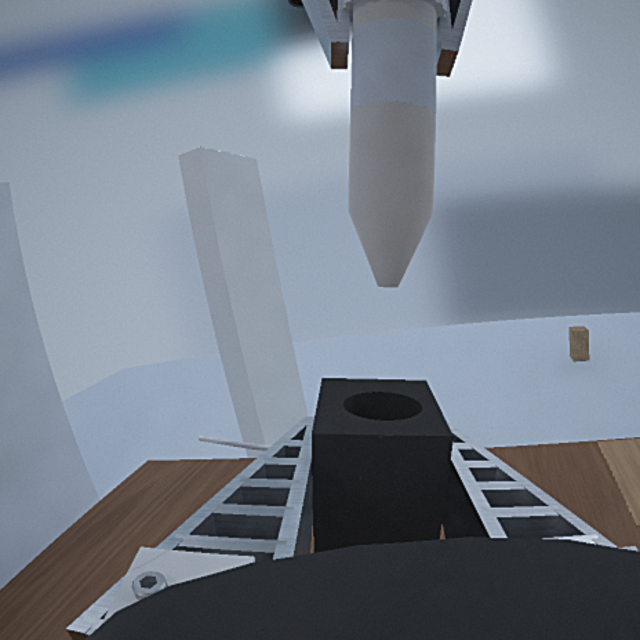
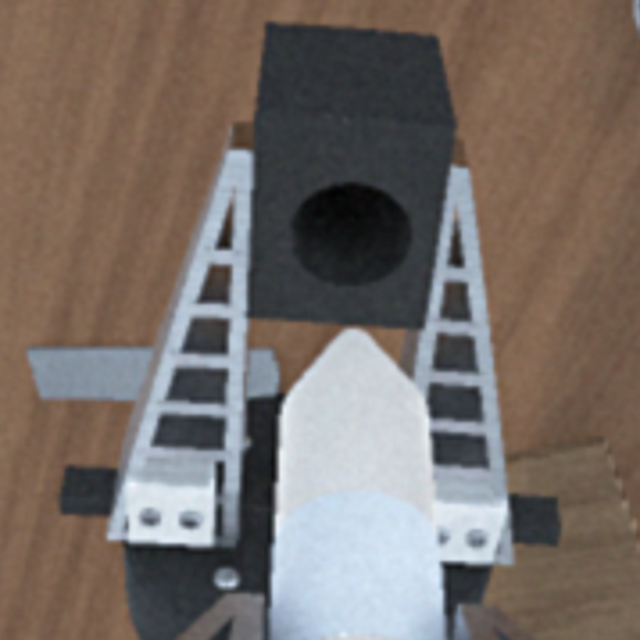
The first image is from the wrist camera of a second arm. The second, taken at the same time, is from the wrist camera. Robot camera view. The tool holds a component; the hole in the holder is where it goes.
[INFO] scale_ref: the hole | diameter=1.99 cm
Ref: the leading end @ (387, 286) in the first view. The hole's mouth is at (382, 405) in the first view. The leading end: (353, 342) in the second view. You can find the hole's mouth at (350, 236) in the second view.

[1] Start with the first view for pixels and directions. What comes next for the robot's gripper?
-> It's lined up and straight, so slide it straight in.
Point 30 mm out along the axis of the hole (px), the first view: (388, 284)
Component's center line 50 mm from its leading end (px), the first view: (393, 78)
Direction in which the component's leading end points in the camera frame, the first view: [-0.02, 0.93, 0.37]
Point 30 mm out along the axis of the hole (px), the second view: (353, 344)
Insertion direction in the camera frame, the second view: [0.04, -0.75, 0.66]
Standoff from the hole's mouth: 29 mm
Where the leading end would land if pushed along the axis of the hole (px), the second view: (350, 236)
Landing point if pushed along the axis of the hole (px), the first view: (382, 405)
